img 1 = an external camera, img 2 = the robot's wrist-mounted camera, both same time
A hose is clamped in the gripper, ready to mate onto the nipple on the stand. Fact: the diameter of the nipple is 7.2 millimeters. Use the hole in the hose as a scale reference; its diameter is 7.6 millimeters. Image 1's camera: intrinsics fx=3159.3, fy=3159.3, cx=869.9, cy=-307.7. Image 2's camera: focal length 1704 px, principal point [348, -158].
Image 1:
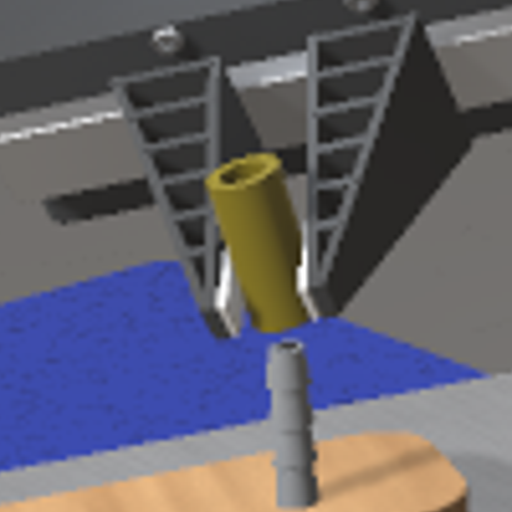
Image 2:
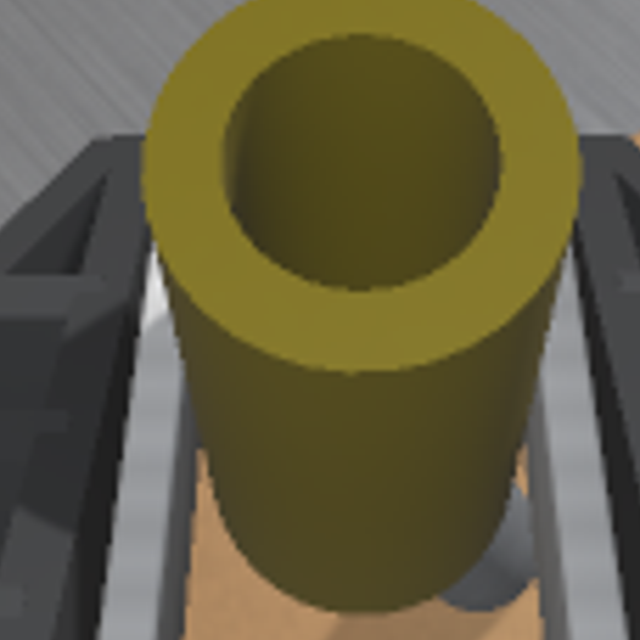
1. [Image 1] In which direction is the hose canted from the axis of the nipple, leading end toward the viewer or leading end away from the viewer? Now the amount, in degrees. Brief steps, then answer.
If it were straight, the hose would be seen about 72° from end-on
It's seen about 66° from end-on
Its tail end leans 72 - 66 = 6° toward the viewer, so its leading end points away from the viewer
Final answer: 6° away
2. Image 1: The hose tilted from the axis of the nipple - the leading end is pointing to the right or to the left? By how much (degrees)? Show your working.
Leading end at [288, 315]
20 mm back along its center line: [252, 204]
If it were straight, that would be at [278, 195]
The difference has a component of 26.6 px to the left
At about 6.39 px/mm, that's 26.6 / 6.39 = 4.2 mm
Its tail end leans asin(4.2 / 20) = 12° that way, so its leading end points to the right
Final answer: 12° right
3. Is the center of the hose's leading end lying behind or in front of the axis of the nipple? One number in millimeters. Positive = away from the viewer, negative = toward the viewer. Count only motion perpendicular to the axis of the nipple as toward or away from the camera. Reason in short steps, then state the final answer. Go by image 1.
Leading end at [288, 315], nipple at [286, 346]
Gap along the axis ≈ 5.3 mm
Pushed straight on, it lands at [290, 346]
Its miss has a component of 0.6 px toward the viewer
Scale that way ≈ 2.01 px/mm
Offset = 0.6 / 2.01 = 0.3 mm
Final answer: -0.3
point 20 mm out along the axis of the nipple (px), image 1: [276, 227]
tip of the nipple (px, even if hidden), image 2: [403, 476]
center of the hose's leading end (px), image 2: [362, 455]
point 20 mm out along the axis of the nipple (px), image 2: [305, 389]
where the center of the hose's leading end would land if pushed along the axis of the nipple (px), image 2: [384, 474]
